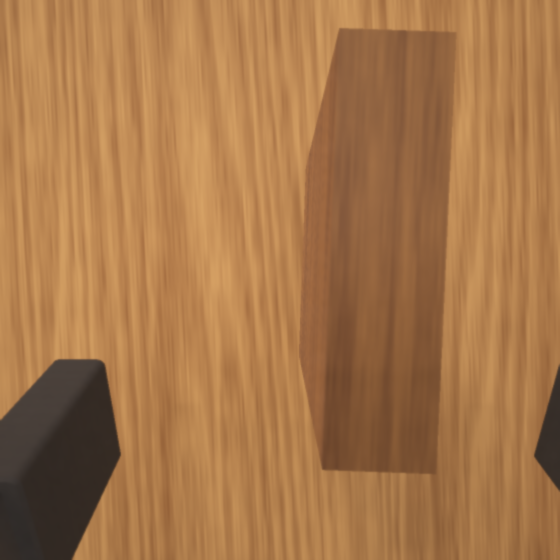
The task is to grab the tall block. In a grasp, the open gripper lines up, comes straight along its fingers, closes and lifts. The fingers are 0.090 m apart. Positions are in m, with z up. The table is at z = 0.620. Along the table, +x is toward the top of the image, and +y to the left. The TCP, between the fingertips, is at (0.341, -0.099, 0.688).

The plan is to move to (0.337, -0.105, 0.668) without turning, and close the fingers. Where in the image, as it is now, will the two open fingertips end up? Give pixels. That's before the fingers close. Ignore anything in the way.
(166, 398) and (518, 398)

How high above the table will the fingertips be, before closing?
0.048 m

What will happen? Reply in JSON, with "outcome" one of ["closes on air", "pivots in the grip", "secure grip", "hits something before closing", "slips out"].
{"outcome": "secure grip"}
